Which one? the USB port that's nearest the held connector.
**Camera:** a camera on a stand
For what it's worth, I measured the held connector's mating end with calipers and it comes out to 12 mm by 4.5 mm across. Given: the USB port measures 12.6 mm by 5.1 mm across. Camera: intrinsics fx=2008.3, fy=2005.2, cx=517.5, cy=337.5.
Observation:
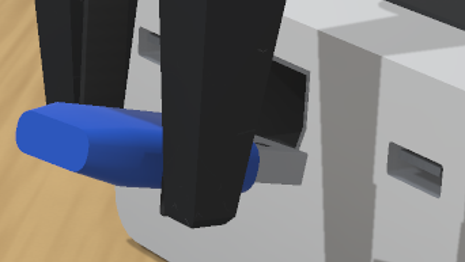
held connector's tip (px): (273, 158)
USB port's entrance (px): (414, 169)
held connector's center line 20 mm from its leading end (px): (167, 150)
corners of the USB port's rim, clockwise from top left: (389, 140), (443, 165), (440, 199), (386, 173)
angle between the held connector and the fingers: 79°
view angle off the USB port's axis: 52°
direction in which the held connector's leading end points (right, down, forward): [0.57, -0.02, 0.82]

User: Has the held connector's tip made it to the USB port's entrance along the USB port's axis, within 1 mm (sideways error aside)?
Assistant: no
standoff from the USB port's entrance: 24.3 mm
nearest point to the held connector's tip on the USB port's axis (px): (274, 190)
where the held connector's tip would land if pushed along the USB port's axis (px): (414, 139)
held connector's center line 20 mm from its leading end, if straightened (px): (145, 176)

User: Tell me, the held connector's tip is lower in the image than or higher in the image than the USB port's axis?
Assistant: higher

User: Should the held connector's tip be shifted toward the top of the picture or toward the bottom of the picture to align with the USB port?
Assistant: down

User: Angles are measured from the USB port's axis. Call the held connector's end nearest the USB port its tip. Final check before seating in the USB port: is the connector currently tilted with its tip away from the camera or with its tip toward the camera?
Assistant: It is tilted with its tip 15° away from the camera.

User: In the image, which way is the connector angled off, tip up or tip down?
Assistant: Tip down

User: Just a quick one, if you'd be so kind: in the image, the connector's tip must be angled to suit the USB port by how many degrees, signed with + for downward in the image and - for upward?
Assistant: -8°

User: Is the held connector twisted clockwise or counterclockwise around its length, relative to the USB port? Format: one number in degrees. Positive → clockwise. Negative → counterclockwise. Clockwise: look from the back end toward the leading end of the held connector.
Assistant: -2
